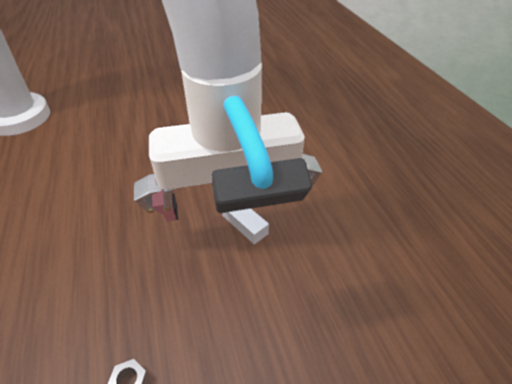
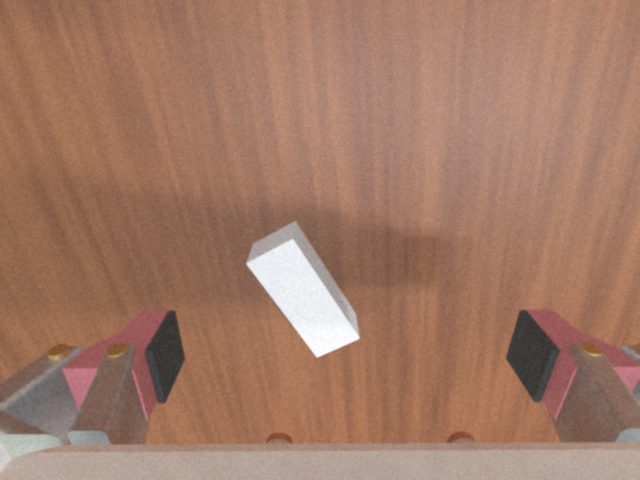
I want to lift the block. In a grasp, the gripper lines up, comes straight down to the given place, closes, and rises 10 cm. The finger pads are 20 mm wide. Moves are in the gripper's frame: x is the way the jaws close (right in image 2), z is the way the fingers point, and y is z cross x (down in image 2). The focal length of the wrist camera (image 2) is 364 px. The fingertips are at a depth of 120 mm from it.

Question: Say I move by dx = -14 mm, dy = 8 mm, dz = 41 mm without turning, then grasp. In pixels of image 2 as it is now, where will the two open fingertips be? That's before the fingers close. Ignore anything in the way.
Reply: (183, 287) and (431, 287)

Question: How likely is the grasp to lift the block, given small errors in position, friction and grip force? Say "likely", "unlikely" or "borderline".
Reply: likely
